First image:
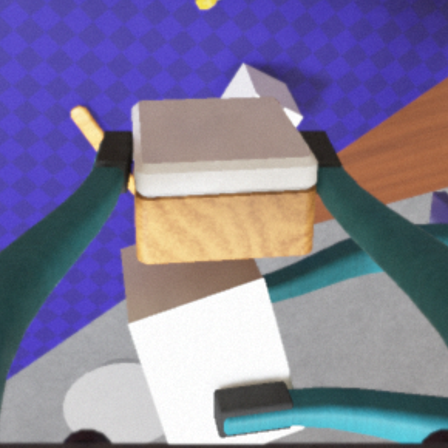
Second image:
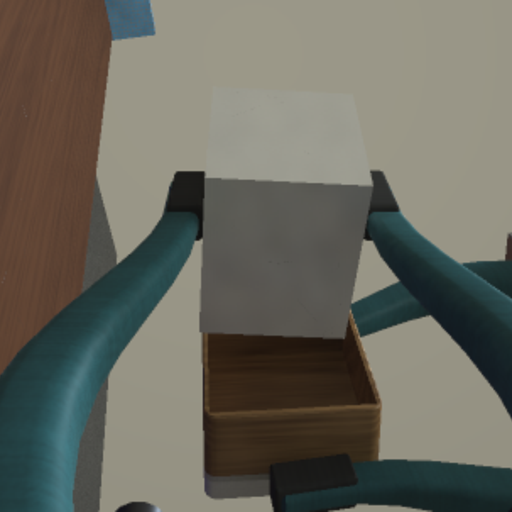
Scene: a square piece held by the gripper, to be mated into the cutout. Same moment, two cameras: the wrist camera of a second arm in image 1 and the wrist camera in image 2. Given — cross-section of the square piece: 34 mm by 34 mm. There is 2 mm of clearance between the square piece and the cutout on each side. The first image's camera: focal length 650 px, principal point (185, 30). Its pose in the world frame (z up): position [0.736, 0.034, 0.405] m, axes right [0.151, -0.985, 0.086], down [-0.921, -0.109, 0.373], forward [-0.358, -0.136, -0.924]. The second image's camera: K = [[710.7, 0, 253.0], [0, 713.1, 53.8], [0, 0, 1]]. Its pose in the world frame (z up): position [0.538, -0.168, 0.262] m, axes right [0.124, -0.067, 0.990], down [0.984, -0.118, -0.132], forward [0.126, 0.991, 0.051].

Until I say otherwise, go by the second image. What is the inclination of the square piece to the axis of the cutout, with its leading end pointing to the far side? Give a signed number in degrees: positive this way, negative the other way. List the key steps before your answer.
If it were straight, the square piece would be seen about 58° from end-on
It's seen about 43° from end-on
Its rear end leans 58 - 43 = 15° to the near side, so its leading end points to the far side
Answer: +15
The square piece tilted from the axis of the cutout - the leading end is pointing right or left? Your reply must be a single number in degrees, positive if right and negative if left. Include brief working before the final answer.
Leading end at (270, 279)
30 mm back along its center line: (280, 187)
If it were straight, that would be at (271, 169)
The difference has a component of 8.8 px right
At about 4.21 px/mm, that's 8.8 / 4.21 = 2.1 mm
Its rear end leans asin(2.1 / 30) = 4° that way, so its leading end points left
Answer: -4
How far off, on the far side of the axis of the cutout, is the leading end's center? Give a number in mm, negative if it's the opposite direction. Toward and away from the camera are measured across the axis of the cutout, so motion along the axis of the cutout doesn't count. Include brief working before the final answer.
The second image: leading end at (270, 279), cutout at (284, 352)
The first image: leading end at (185, 262), cutout at (215, 212)
Let g be the gap along the axis, d the offset away from the second image's camera, and s the offset to the right in the second image
s ≈ -3.6 mm
In the second image it looks 16.9 mm out along the axis: 0.79 g + 0.61 d + 0.01 s = 16.9
In the first image it looks -7.6 mm across the axis (right is positive): -0.97 d + 0.26 s = -7.6
Solving: g = 16.1 mm, d = 6.9 mm
Answer: +6.9
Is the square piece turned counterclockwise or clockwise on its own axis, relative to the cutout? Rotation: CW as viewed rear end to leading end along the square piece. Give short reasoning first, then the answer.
Across its leading end, its midline runs from (203, 276) to (337, 282)
Matched to the cutout, that would run from (203, 279) to (336, 278)
So it's rolled about 4° clockwise
Answer: clockwise
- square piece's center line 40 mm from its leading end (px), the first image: (222, 383)
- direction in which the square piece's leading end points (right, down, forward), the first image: [-0.26, -0.94, -0.24]
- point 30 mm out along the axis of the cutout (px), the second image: (285, 244)
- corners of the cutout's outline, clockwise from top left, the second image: (206, 309), (343, 303), (377, 403), (209, 412)
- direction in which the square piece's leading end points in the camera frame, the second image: [-0.06, 0.87, 0.49]
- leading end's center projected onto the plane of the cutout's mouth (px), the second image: (269, 334)
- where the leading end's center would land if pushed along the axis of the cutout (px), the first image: (185, 208)
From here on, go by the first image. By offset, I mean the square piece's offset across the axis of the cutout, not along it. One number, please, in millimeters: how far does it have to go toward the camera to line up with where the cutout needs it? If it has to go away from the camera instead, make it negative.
+1.9 mm
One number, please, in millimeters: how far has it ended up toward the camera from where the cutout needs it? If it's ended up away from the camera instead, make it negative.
-1.9 mm
